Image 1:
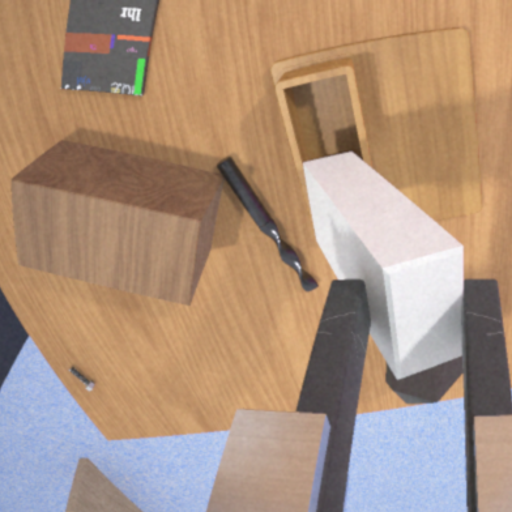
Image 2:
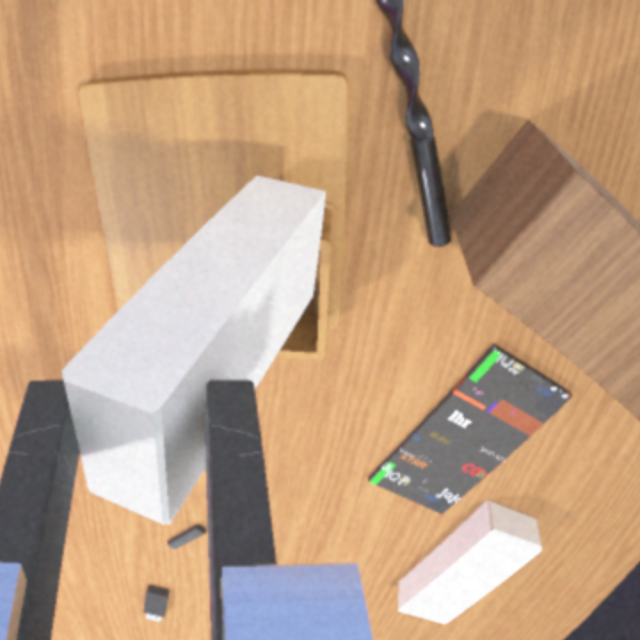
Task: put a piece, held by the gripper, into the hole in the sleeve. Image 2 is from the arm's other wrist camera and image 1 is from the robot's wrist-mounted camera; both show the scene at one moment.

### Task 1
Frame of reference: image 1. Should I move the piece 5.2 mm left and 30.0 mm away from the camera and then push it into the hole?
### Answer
No. That move goes the wrong way. Swing the piece's rear end 15° left and 6° away from the camera, pivoting on its tip. Twist it 6° counterclockwise, as seen from its rear end. Shift the piece 5.2 mm left and 30.0 mm toward the camera. Then guide it straight in.
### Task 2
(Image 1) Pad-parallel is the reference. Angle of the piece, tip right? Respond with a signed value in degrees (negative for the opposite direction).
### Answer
-28
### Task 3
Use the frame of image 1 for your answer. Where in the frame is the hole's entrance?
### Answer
(324, 127)
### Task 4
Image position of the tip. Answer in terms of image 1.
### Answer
(332, 196)
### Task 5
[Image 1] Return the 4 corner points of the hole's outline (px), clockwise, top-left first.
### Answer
(282, 88), (346, 73), (364, 165), (306, 179)
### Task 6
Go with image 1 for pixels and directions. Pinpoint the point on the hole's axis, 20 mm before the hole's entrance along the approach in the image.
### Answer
(323, 141)
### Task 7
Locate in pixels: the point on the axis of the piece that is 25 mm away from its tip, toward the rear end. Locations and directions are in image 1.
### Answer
(348, 216)
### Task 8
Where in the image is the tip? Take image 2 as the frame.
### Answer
(287, 235)
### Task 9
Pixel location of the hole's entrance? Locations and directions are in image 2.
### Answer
(280, 302)
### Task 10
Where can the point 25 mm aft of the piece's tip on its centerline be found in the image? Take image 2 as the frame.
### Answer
(257, 273)
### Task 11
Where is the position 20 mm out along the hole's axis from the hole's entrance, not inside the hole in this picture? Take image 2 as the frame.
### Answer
(275, 334)
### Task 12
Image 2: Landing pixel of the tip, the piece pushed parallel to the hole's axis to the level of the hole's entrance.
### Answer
(289, 226)
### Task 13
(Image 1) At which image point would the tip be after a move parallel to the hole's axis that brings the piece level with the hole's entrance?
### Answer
(332, 189)
